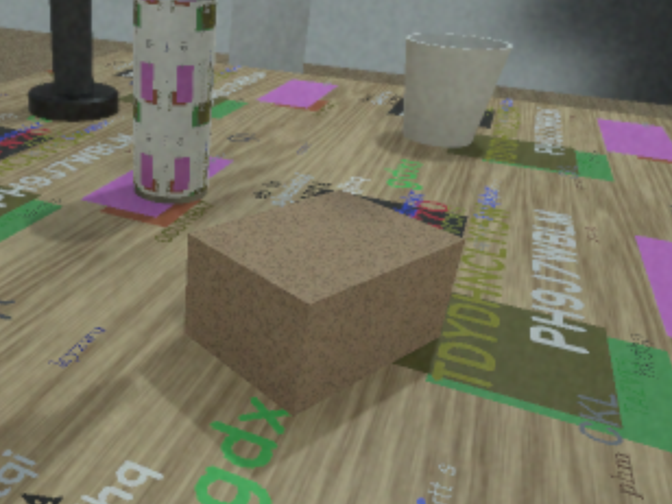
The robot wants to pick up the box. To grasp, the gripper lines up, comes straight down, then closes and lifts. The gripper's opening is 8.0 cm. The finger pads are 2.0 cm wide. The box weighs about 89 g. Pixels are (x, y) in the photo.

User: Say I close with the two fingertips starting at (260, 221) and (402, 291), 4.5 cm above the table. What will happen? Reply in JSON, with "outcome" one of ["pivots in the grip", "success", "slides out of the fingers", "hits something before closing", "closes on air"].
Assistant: {"outcome": "success"}
